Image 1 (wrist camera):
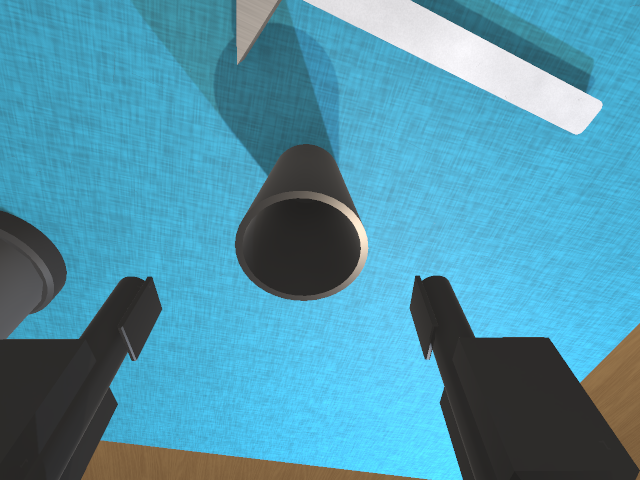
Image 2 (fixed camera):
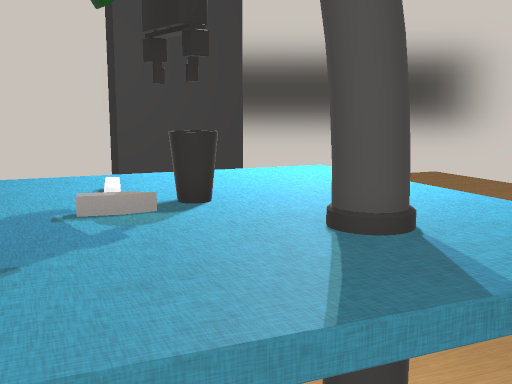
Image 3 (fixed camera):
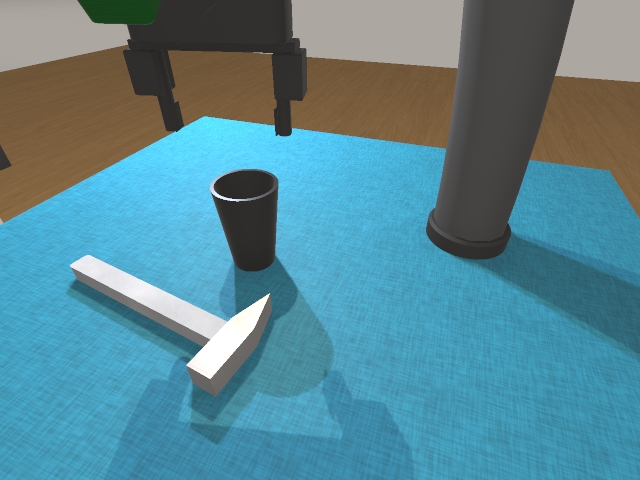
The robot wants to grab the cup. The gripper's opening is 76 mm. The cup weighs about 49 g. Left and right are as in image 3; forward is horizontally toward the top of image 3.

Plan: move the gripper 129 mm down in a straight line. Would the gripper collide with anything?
Yes
